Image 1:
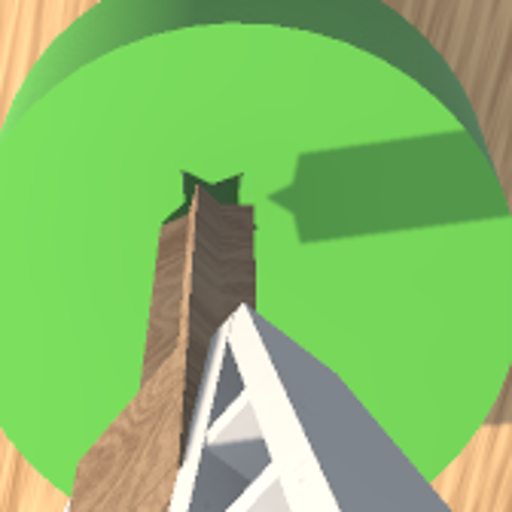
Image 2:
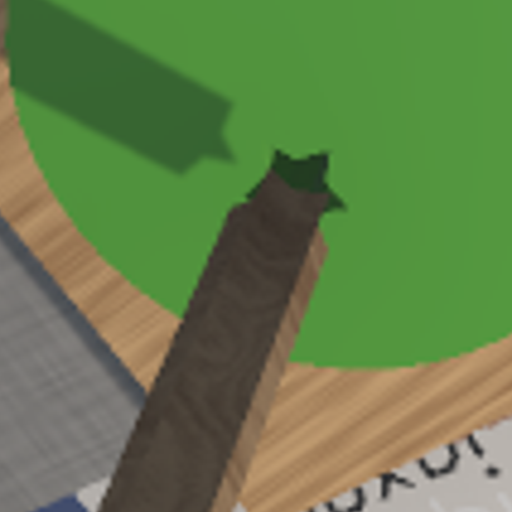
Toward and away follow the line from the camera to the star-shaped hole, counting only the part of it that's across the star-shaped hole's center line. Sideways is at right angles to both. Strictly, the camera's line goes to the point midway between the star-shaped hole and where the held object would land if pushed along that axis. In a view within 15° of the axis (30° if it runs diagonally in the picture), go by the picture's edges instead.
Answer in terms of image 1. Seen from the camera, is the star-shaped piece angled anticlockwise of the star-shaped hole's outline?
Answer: No
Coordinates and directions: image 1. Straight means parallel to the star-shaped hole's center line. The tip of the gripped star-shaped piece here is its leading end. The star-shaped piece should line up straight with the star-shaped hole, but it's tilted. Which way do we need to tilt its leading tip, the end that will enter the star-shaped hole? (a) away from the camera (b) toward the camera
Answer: b
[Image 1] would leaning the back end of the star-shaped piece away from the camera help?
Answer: yes
